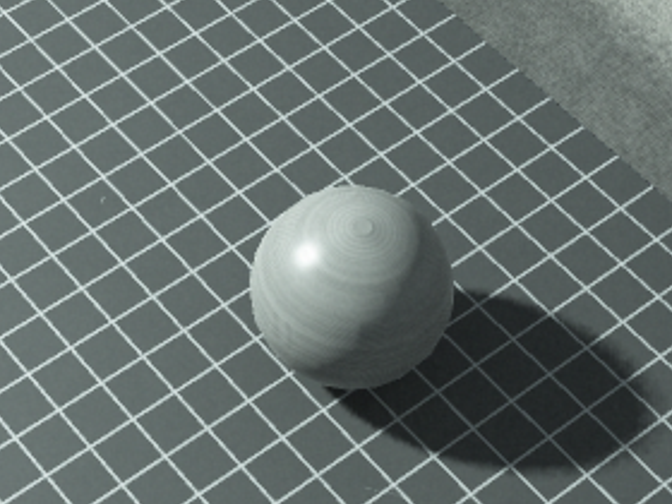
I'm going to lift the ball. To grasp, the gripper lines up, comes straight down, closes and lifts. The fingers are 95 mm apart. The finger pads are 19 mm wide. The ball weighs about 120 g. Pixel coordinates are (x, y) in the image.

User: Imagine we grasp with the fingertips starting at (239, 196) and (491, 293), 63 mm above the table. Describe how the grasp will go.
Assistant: It slips out of the fingers as they lift.
